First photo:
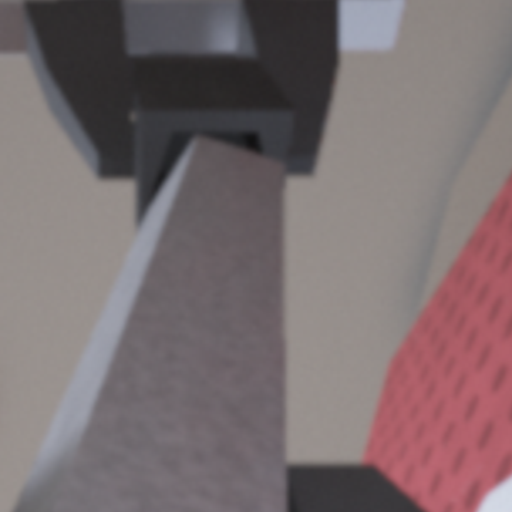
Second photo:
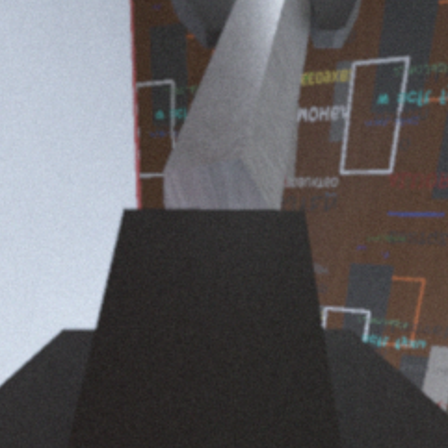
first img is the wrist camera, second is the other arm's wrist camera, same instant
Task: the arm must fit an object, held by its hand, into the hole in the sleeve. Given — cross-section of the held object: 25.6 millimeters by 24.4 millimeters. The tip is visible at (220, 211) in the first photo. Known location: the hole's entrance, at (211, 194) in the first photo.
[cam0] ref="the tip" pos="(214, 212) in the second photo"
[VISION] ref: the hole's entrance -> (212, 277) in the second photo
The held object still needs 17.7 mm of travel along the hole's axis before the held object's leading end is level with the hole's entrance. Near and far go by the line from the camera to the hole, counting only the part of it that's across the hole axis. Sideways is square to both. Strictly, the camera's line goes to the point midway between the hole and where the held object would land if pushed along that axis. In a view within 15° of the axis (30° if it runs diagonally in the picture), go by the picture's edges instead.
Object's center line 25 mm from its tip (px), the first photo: (211, 257)
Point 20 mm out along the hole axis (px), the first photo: (221, 227)
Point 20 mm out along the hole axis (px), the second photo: (214, 214)
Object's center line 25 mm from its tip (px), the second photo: (233, 148)
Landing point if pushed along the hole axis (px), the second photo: (212, 269)
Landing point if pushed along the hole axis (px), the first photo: (212, 183)
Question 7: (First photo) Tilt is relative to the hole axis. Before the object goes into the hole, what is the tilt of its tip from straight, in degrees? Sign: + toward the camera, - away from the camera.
-5°
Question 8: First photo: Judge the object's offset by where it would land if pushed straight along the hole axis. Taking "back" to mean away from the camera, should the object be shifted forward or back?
back
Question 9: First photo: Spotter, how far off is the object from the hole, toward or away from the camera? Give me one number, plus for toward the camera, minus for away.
+2.0 mm
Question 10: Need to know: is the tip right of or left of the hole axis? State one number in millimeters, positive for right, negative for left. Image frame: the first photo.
0.7
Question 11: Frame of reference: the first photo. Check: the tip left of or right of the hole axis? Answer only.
Right
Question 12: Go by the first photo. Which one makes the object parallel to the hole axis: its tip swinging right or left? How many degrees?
Left, 8°
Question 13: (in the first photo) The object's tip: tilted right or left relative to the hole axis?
Right
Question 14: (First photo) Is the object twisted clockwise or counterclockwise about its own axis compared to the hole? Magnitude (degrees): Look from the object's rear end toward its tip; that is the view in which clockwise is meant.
Clockwise, 15°
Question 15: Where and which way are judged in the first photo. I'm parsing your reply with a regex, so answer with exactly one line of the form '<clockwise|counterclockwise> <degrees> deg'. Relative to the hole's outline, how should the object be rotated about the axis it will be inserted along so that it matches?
counterclockwise 15 deg
